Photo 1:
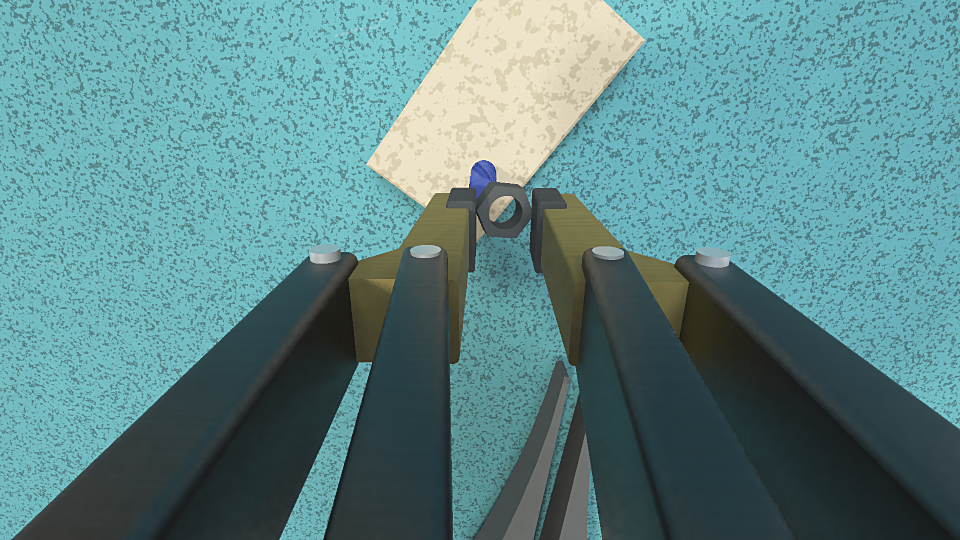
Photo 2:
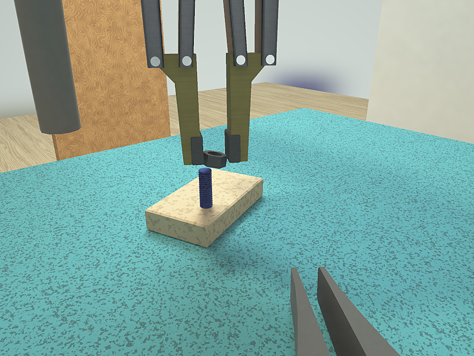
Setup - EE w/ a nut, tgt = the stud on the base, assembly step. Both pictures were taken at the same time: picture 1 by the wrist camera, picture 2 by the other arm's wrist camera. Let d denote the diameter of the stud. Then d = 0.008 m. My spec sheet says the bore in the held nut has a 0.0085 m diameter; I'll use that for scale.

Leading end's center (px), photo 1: (499, 206)
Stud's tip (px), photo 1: (482, 192)
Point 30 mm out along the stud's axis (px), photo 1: (481, 230)
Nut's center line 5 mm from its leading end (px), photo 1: (504, 211)
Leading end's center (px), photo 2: (213, 164)
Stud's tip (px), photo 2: (204, 169)
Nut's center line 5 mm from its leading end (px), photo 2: (214, 156)
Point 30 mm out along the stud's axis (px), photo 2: (203, 119)
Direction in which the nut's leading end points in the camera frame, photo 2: [-0.18, 0.94, 0.29]
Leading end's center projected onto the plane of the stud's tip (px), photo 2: (213, 171)
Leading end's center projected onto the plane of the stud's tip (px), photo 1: (499, 202)
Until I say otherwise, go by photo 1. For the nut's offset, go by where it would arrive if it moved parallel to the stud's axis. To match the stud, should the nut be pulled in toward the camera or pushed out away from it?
Pulled in
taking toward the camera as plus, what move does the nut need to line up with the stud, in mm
+2.9 mm
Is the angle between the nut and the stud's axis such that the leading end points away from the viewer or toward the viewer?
Away
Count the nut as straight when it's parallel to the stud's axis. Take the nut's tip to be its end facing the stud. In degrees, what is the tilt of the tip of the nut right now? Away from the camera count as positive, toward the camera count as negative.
+4°
